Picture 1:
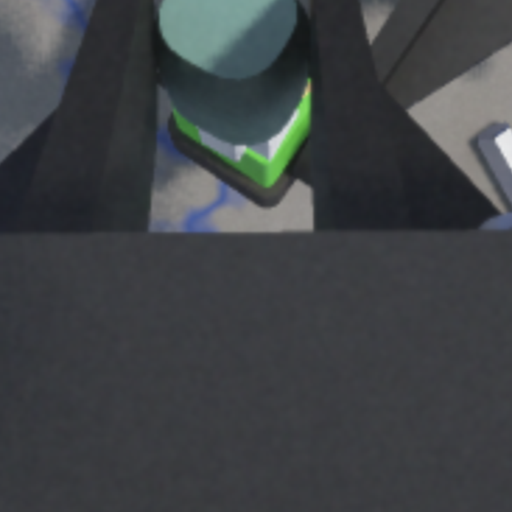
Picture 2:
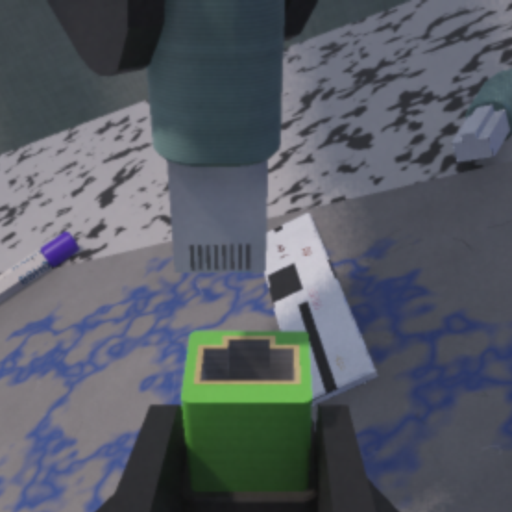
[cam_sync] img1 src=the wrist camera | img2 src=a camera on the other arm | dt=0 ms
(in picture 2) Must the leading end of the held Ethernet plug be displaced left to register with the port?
no

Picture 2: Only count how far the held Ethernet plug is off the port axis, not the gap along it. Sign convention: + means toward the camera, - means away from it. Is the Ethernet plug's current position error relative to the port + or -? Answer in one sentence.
The error is -.

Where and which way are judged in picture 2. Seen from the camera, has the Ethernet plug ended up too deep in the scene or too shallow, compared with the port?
Too deep

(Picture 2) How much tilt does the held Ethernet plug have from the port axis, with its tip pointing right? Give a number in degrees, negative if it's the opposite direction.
-1
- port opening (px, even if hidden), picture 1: [251, 83]
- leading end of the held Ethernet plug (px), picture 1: [243, 115]
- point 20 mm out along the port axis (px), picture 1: [248, 37]
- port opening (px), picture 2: [248, 364]
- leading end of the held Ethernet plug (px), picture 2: [220, 260]
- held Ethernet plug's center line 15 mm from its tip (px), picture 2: [217, 144]
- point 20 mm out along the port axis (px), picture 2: [244, 224]
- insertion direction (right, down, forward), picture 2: [0.00, 0.74, 0.67]
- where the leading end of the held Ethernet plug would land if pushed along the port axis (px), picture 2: [224, 336]
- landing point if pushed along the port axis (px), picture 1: [245, 137]
